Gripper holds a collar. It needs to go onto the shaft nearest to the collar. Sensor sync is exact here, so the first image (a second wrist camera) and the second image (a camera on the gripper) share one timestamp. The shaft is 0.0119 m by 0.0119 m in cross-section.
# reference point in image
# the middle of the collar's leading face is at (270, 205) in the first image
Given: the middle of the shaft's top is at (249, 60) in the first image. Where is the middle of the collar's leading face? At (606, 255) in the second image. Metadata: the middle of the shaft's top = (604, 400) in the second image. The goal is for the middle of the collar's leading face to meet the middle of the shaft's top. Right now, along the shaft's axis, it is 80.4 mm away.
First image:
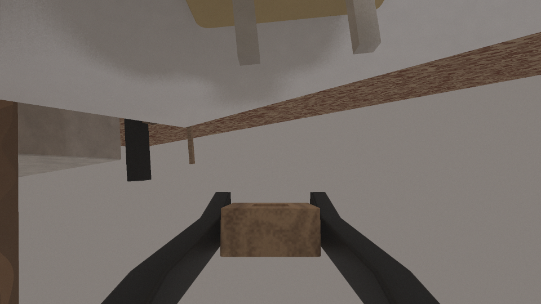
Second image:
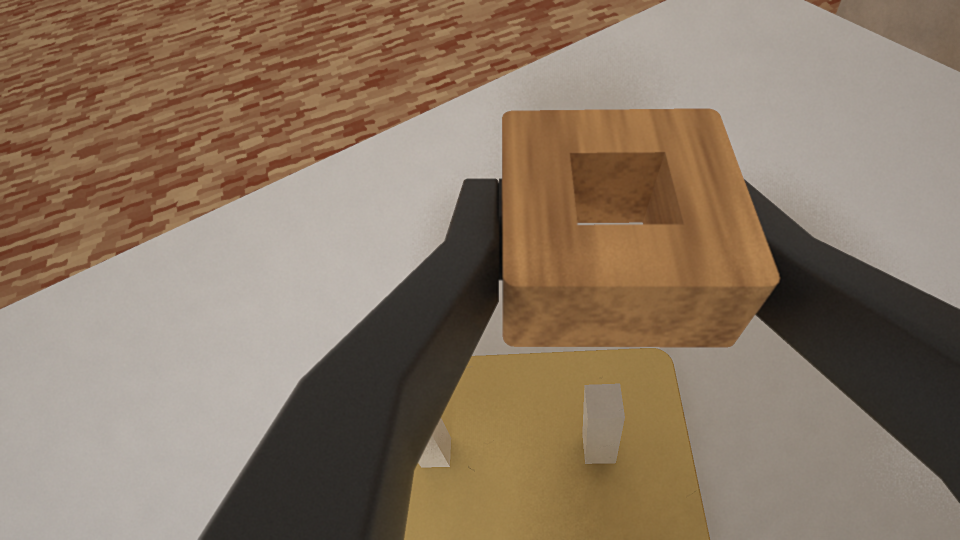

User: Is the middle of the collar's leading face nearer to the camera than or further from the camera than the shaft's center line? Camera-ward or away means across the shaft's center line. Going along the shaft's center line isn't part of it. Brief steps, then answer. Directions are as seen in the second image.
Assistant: The second image: leading end at (606, 255), shaft at (604, 400)
The first image: leading end at (270, 205), shaft at (249, 60)
Let g be the gap along the axis, d the offset away from the second image's camera, and s the offset to the right in the second image
s ≈ -3.1 mm
In the second image it looks 30.5 mm out along the axis: 0.4 g + 0.92 d + 0.02 s = 30.5
In the first image it looks 72.7 mm out along the axis: 0.91 g + 0.41 d - 0.07 s = 72.7
Solving: g = 80.4 mm, d = -1.8 mm
So: Nearer
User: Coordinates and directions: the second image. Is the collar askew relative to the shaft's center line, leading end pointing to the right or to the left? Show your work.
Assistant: Leading end at (606, 255)
20 mm back along its center line: (622, 190)
If it were straight, that would be at (611, 190)
The difference has a component of 11.4 px to the right
At about 5.49 px/mm, that's 11.4 / 5.49 = 2.1 mm
Its tail end leans asin(2.1 / 20) = 6° that way, so its leading end points to the left
So: Left
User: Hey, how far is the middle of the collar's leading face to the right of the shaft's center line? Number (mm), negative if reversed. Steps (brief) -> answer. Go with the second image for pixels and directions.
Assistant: Leading end at (606, 255), shaft at (604, 400)
Gap along the axis ≈ 80.4 mm
Pushed straight on, it lands at (594, 403)
Its miss has a component of 9.6 px to the left
Scale that way ≈ 3.1 px/mm
Offset = 9.6 / 3.1 = 3.1 mm
So: -3.1
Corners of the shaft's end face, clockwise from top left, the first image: (237, 56), (259, 54), (260, 63), (240, 65)
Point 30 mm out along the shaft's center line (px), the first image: (254, 112)
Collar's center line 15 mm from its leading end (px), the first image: (270, 234)
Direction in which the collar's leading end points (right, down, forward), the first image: [0.00, -0.99, 0.12]
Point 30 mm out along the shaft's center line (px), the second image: (608, 358)
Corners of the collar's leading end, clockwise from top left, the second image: (501, 181), (689, 180), (737, 348), (502, 347)
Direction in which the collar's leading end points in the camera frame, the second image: [0.03, 0.59, 0.81]
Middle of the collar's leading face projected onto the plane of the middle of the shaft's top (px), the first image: (255, 59)
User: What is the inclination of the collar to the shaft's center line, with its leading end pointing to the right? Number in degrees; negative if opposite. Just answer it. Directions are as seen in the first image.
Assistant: 6
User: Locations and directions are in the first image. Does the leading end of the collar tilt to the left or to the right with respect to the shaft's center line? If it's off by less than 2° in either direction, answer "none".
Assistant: Right
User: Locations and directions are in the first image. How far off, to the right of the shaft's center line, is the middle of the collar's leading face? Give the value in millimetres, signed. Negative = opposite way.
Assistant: 3.3
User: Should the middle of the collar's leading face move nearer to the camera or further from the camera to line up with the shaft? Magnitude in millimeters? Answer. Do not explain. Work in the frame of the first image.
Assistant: 1.0 mm further
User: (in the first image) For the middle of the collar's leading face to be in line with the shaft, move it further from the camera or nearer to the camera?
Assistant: Further
